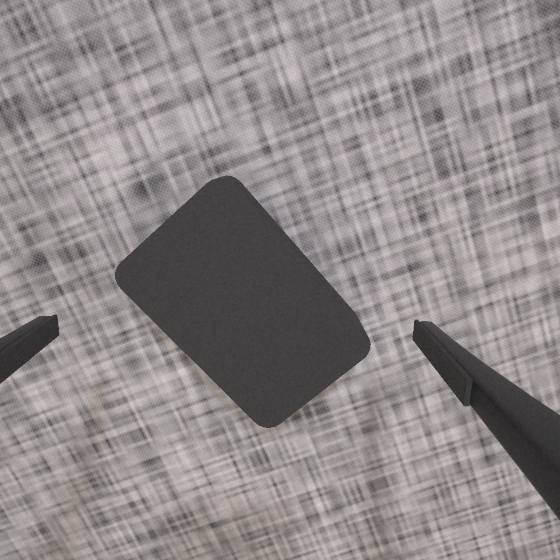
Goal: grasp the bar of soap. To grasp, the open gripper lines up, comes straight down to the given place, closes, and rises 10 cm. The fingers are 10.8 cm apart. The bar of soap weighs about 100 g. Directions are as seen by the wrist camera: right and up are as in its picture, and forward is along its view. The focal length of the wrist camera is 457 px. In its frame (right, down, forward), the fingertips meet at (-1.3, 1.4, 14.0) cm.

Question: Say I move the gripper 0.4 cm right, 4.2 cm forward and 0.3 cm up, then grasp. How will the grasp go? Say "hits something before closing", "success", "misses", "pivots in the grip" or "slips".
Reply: success
